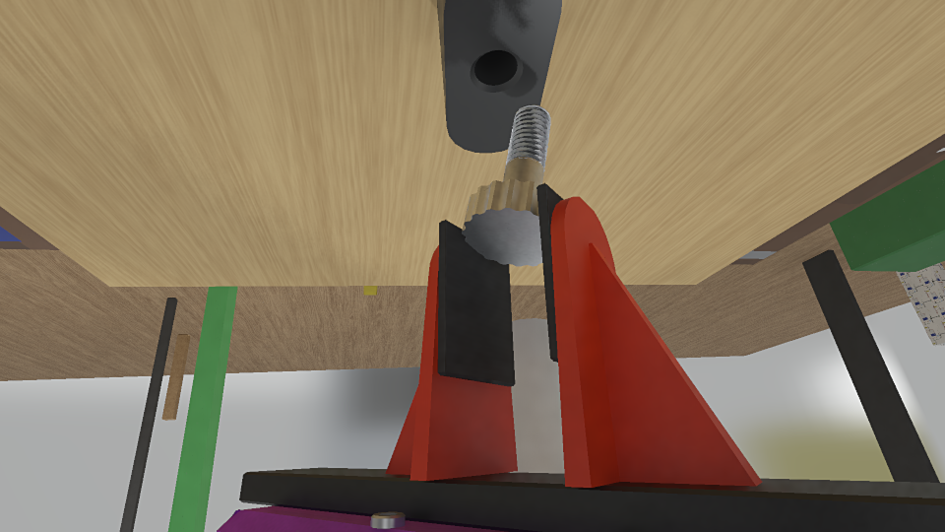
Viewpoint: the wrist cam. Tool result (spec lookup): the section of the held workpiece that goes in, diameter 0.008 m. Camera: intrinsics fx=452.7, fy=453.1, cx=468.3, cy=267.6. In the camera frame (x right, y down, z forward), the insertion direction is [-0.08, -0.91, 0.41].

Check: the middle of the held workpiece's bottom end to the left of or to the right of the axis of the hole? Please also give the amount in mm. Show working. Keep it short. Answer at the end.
Tip at (532, 118), hole at (496, 72)
Gap along the axis ≈ 6.4 mm
Pushed straight in, it lands at (528, 95)
Its miss has a component of 28.2 px to the right
Scale that way ≈ 4.77 px/mm
Offset = 28.2 / 4.77 = 5.9 mm
Final answer: Right, 5.9 mm

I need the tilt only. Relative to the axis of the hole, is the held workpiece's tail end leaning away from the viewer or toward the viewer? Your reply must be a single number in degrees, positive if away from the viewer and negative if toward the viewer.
-7

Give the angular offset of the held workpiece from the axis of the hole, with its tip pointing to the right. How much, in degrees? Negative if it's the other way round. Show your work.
Tip at (532, 118)
30 mm back along its center line: (514, 234)
If it were straight, that would be at (555, 242)
The difference has a component of 38.8 px to the left
At about 5.46 px/mm, that's 38.8 / 5.46 = 7.1 mm
Its tail end leans asin(7.1 / 30) = 14° that way, so its tip points to the right
Final answer: 14

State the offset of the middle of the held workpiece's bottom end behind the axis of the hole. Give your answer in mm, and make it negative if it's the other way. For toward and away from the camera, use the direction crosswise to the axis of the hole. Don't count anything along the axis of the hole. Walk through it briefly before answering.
Tip at (532, 118), hole at (496, 72)
Gap along the axis ≈ 6.4 mm
Pushed straight in, it lands at (528, 95)
Its miss has a component of 30.1 px away from the viewer
Scale that way ≈ 3.57 px/mm
Offset = 30.1 / 3.57 = 8.4 mm
Final answer: 8.4
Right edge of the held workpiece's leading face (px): (550, 117)
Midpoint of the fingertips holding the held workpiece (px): (520, 225)
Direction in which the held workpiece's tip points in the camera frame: [0.18, -0.86, 0.47]
